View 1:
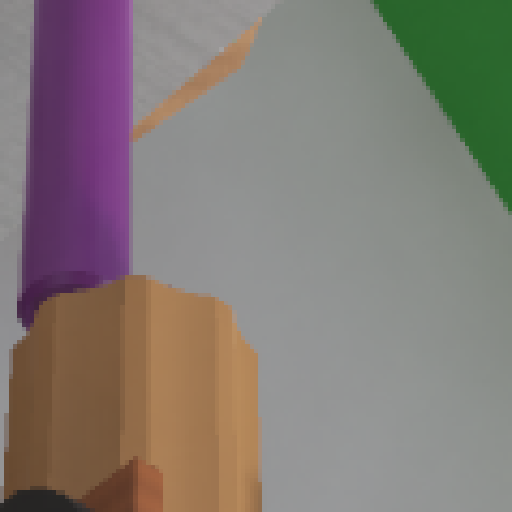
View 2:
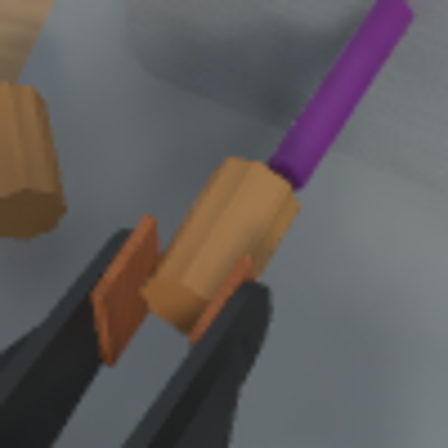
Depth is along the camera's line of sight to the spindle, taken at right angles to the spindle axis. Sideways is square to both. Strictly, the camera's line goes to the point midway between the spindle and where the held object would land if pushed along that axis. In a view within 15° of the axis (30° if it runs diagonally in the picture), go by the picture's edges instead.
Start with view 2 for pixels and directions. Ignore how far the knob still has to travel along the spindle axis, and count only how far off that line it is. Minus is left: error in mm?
-2.3 mm
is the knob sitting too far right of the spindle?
no
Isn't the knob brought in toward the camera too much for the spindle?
Yes
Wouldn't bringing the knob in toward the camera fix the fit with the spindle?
No
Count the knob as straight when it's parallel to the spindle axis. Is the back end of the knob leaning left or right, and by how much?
Right, 2°
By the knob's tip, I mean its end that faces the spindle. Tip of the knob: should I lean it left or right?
Right.
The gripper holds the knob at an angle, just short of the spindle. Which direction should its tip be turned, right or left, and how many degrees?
Right, 2 degrees
